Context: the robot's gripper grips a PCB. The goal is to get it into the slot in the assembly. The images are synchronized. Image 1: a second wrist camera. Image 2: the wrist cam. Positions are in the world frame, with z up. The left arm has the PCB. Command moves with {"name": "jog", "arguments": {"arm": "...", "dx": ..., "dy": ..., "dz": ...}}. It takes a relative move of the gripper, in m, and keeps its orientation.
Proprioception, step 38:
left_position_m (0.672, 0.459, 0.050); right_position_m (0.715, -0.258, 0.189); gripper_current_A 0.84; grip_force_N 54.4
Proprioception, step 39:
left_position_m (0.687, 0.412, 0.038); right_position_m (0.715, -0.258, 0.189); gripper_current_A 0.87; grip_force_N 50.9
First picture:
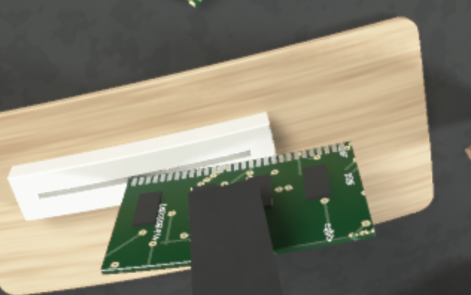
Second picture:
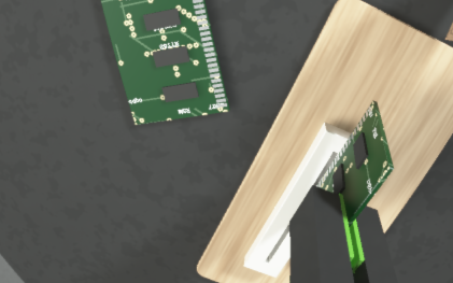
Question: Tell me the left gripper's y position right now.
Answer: 0.412
